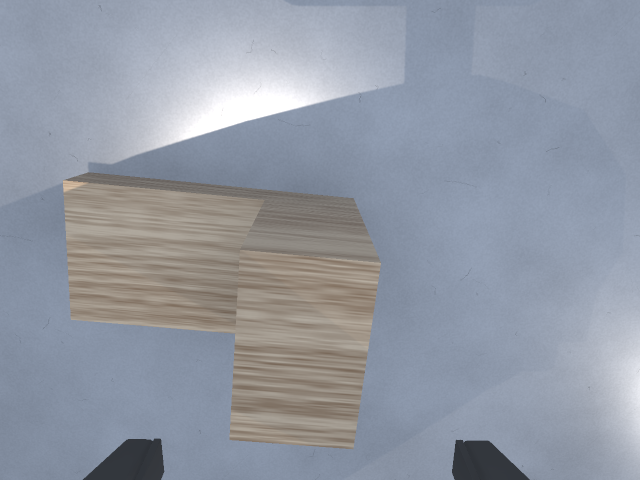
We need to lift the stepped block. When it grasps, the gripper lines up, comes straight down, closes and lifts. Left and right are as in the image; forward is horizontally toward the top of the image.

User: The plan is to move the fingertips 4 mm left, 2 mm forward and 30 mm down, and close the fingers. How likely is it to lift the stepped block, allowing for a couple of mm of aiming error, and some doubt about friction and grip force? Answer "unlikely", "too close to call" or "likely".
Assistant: too close to call
